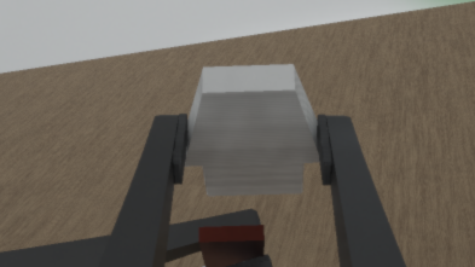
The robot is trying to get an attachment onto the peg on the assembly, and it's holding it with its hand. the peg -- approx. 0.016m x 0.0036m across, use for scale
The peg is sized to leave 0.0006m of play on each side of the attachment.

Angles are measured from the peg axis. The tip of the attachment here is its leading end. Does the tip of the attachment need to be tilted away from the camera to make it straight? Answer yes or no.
yes
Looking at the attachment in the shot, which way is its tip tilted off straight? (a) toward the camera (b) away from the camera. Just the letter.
a
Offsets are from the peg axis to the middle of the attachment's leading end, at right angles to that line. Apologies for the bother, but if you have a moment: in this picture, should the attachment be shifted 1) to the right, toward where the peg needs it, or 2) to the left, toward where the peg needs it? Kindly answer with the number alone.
2
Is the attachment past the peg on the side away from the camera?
Yes
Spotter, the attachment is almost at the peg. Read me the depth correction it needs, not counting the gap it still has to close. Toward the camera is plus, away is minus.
+5.7 mm
